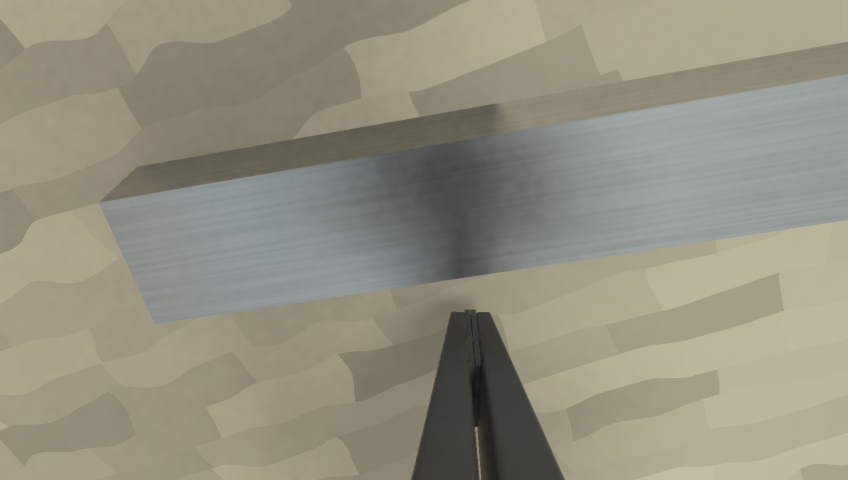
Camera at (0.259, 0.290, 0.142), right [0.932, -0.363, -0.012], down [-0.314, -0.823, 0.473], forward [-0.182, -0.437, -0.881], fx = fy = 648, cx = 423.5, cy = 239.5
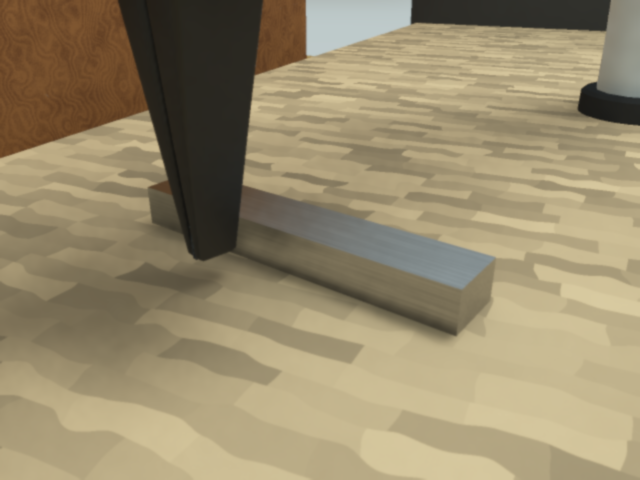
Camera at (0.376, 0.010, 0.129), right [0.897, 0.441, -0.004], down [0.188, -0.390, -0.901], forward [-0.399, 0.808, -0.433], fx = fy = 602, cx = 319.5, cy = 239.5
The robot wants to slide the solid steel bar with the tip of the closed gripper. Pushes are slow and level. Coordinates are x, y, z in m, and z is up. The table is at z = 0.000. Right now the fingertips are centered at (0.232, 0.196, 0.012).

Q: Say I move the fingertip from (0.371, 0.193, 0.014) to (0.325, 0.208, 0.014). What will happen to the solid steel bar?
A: It slides along with almost no turn.
